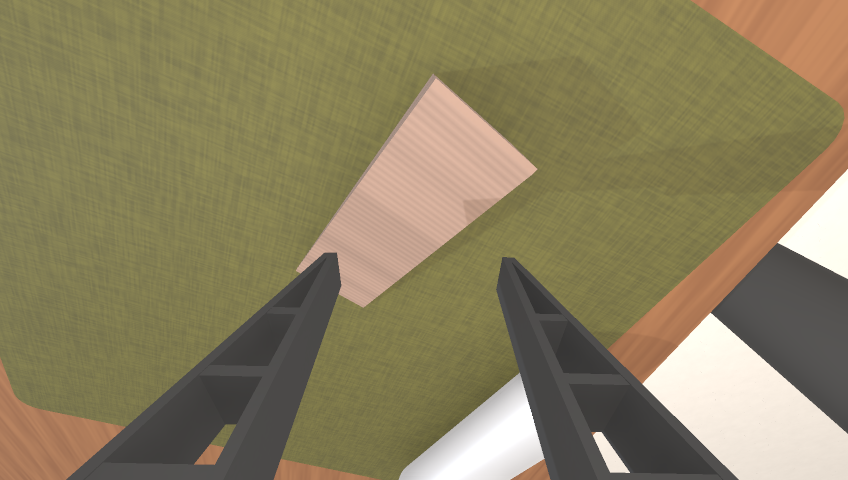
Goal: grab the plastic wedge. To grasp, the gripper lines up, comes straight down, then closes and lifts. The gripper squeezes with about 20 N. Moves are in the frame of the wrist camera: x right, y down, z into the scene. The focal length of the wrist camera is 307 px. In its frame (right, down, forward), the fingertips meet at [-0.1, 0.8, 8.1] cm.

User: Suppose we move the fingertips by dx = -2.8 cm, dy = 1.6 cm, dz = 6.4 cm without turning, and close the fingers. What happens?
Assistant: It slips out of the fingers as they lift.
